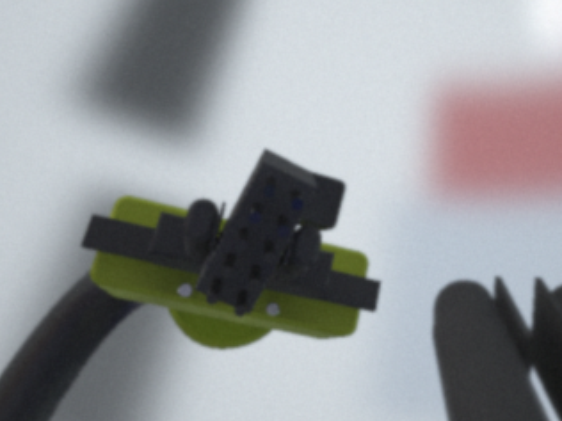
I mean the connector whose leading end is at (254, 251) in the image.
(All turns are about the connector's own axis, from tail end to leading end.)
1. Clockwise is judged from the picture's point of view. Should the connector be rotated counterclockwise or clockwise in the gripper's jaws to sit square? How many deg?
12° counterclockwise
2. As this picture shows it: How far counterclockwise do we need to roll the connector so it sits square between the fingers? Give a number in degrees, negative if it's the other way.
+12
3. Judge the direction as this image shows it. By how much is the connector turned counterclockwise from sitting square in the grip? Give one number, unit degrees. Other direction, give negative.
-12
